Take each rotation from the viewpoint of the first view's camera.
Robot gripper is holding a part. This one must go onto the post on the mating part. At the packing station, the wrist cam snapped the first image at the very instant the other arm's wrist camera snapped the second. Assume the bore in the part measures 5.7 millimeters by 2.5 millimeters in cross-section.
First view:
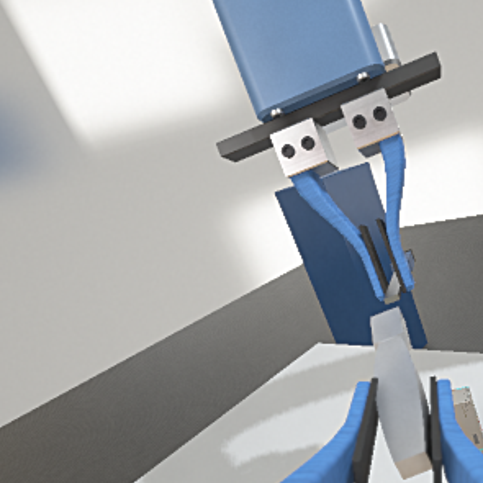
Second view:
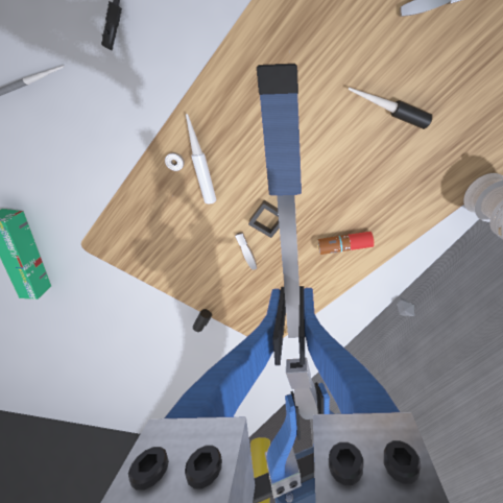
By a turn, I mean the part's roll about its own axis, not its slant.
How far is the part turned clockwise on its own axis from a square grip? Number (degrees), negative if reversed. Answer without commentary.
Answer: -17.7
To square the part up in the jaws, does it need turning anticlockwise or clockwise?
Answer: Clockwise
